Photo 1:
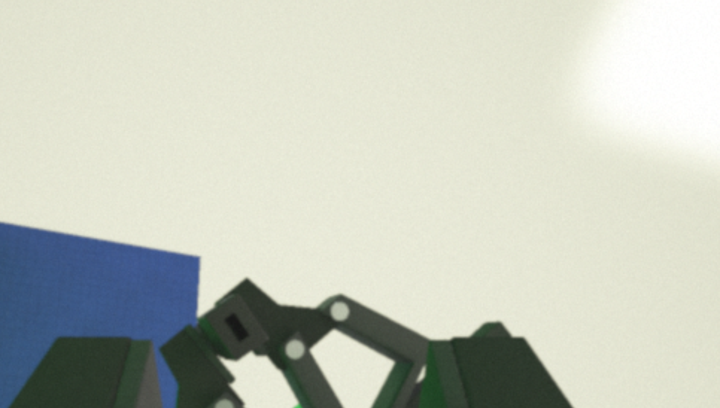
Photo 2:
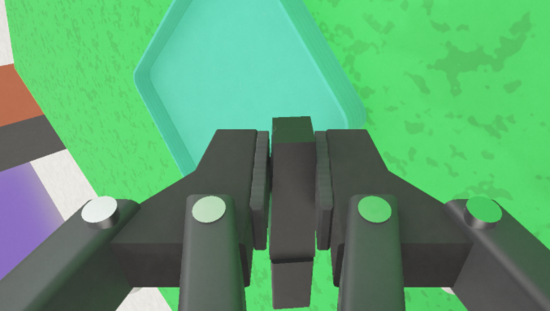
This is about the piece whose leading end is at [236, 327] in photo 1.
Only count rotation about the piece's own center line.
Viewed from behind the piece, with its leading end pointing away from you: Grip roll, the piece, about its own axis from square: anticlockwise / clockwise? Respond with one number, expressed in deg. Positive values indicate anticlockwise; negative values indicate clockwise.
5
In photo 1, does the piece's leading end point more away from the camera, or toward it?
toward
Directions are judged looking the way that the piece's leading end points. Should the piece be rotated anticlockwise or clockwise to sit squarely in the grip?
clockwise
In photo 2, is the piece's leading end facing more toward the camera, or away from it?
away
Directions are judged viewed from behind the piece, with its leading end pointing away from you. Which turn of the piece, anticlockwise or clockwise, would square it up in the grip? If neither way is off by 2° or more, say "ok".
clockwise
